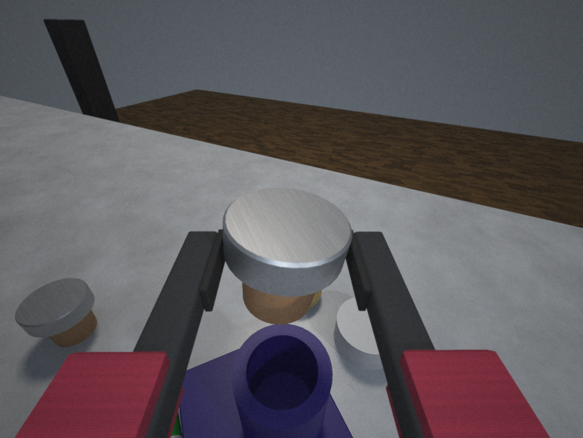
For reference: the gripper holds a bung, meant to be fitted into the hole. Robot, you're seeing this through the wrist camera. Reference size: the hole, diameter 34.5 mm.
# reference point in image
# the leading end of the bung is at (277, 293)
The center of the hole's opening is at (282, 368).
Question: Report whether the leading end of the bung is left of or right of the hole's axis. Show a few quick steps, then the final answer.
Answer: Lower end at (277, 293), hole at (282, 368)
Gap along the axis ≈ 34.2 mm
Pushed straight in, it lands at (278, 335)
Its miss has a component of 2.8 px left
Scale that way ≈ 1.98 px/mm
Offset = 2.8 / 1.98 = 1.4 mm
=> Left

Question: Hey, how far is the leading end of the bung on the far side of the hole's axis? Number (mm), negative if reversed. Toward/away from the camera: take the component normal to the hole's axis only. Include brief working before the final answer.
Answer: Lower end at (277, 293), hole at (282, 368)
Gap along the axis ≈ 34.2 mm
Pushed straight in, it lands at (278, 335)
Its miss has a component of 33.6 px away from the camera
Scale that way ≈ 1.94 px/mm
Offset = 33.6 / 1.94 = 17.3 mm
=> 17.3

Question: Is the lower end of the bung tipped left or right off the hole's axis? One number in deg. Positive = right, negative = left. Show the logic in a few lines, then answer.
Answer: Lower end at (277, 293)
30 mm back along its center line: (285, 243)
If it were straight, that would be at (276, 243)
The difference has a component of 8.5 px right
At about 2.55 px/mm, that's 8.5 / 2.55 = 3.3 mm
Its upper end leans asin(3.3 / 30) = 6° that way, so its lower end points left
=> -6
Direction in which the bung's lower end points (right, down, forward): [-0.13, 0.81, 0.58]
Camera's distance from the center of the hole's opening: 14.9 cm
